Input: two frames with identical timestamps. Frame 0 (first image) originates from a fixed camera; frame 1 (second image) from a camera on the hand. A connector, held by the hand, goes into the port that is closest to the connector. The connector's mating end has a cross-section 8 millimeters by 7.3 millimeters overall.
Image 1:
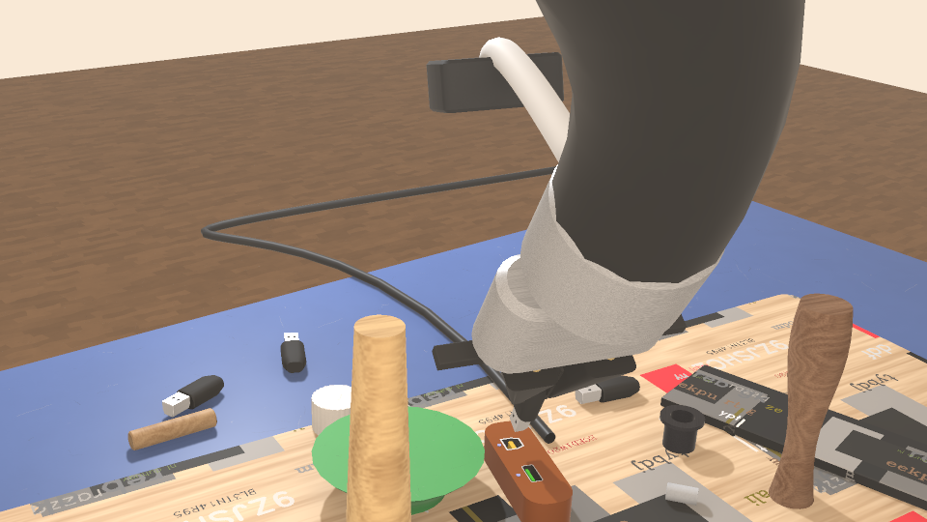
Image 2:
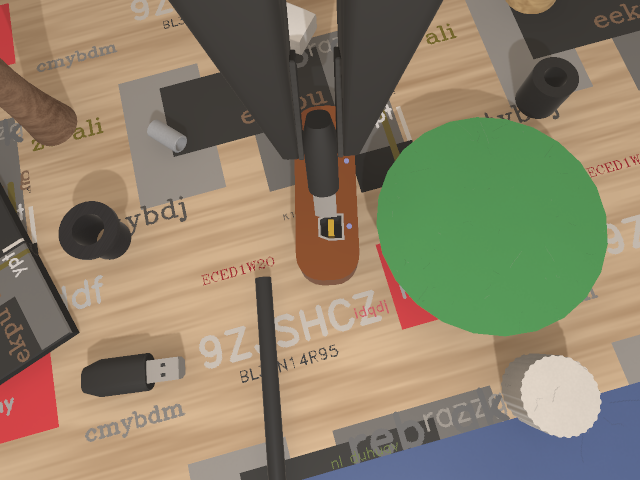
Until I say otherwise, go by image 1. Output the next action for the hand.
Swing the connector's tail end 11° to the left and 25° away from the viewer, pivoting on its lower end. Move the connector 0.0026 m to the left and 0.0021 m away from the viewer. Then push it straight in.

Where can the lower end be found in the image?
(519, 423)

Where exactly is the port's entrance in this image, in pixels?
(512, 443)

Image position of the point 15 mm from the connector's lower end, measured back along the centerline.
(526, 406)

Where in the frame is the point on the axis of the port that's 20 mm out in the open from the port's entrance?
(514, 407)

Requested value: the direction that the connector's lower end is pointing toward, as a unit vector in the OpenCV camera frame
[-0.19, 0.64, 0.74]

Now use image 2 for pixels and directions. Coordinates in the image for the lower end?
(325, 209)

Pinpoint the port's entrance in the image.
(331, 227)

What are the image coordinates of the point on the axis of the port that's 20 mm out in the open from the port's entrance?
(330, 211)

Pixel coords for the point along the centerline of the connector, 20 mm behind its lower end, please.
(321, 164)

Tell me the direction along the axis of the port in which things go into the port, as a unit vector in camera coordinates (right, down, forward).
[0.04, 0.23, 0.97]

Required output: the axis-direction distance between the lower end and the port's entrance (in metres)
0.0124

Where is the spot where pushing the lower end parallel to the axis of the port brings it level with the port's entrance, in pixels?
(326, 219)

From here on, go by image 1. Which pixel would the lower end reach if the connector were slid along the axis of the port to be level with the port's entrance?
(517, 446)
